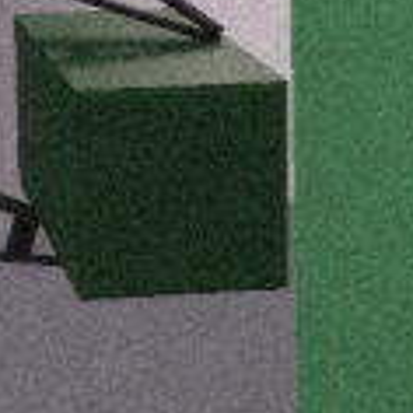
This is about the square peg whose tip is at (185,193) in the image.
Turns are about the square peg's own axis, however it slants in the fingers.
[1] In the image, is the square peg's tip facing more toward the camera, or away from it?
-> Toward

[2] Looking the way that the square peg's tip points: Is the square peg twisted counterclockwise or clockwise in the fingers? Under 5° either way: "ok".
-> Clockwise
